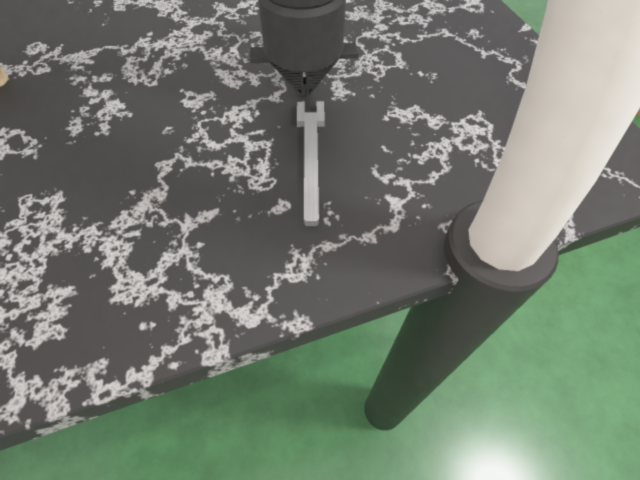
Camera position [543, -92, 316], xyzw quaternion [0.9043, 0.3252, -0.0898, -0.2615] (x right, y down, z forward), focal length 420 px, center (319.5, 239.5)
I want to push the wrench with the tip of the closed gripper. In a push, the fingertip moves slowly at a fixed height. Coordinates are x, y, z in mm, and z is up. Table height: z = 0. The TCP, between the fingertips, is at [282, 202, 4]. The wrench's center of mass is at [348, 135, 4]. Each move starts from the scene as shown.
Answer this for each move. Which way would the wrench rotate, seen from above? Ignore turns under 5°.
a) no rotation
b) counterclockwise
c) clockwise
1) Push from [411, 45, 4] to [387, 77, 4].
a
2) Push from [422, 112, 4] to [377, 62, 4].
c
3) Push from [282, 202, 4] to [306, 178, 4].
a
